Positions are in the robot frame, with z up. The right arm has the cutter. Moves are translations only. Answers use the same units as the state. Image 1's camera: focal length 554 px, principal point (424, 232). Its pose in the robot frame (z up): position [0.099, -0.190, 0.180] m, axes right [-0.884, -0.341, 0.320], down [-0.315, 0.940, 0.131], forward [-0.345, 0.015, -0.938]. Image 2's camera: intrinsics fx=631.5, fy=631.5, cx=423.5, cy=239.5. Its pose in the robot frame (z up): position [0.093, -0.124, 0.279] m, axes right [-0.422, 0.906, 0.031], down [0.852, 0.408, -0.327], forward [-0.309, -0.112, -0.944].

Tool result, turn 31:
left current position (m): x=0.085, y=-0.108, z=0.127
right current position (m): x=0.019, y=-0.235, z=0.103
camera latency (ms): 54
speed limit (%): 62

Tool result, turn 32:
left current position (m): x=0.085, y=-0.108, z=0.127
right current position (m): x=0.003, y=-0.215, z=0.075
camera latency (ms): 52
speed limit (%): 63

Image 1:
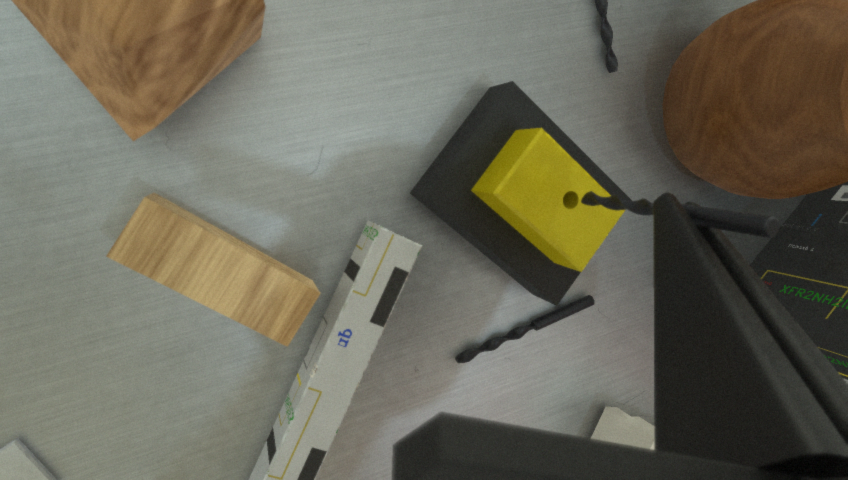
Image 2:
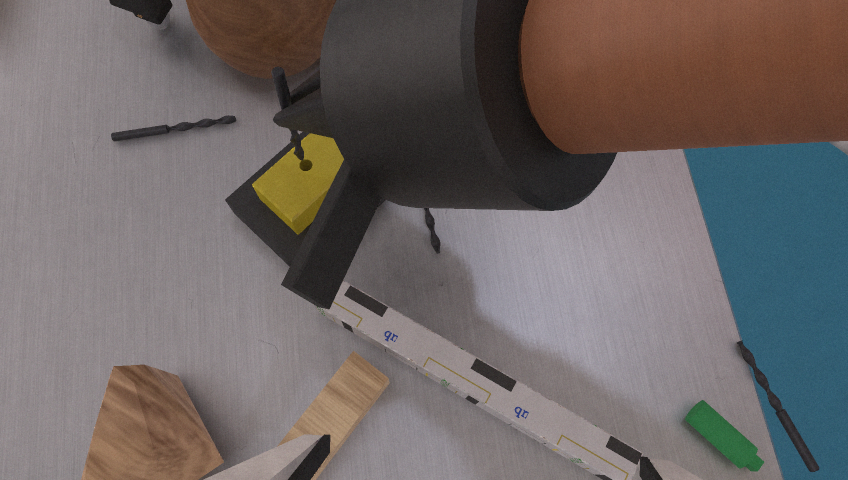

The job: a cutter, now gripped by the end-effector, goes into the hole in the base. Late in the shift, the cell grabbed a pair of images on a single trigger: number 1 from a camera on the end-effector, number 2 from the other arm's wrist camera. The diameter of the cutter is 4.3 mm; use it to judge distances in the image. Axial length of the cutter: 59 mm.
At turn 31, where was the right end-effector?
x=0.019, y=-0.235, z=0.103
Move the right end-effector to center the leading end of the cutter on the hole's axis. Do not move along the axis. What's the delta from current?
x=-0.001, y=0.001, z=0.000
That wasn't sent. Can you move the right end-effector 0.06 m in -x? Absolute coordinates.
x=-0.057, y=-0.215, z=0.075
